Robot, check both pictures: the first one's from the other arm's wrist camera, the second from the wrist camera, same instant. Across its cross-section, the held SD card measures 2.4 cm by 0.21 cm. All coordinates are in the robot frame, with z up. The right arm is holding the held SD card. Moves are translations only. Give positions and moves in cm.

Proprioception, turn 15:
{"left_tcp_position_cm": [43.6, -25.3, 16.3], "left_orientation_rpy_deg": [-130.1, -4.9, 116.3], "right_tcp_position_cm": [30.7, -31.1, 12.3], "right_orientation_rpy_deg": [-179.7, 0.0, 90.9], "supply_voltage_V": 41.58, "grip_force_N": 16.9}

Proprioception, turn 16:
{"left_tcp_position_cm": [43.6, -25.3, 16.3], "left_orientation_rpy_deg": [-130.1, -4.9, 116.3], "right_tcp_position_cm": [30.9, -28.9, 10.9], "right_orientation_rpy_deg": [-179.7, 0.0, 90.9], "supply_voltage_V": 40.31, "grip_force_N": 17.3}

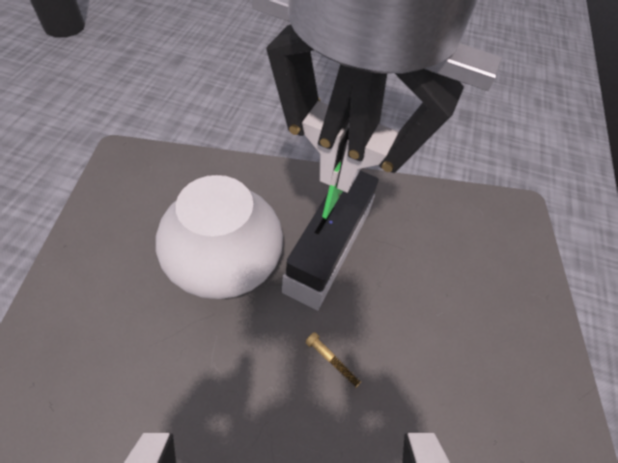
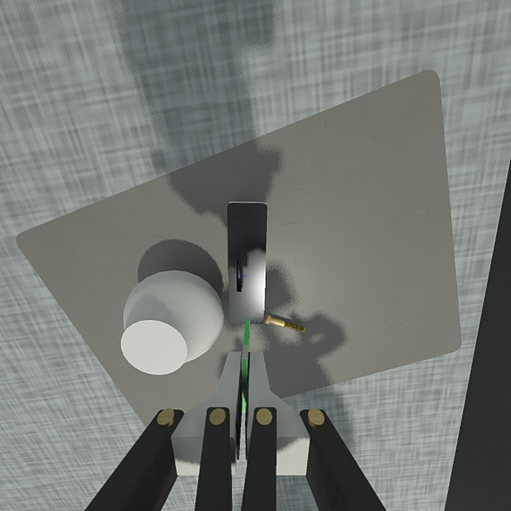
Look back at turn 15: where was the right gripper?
[30.7, -31.1, 12.3]
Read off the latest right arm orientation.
[-179.7, 0.0, 90.9]
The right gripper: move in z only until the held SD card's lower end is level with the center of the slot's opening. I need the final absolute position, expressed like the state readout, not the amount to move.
[30.9, -28.9, 6.5]
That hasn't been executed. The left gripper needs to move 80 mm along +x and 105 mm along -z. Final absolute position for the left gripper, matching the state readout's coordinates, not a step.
[51.6, -25.3, 5.8]
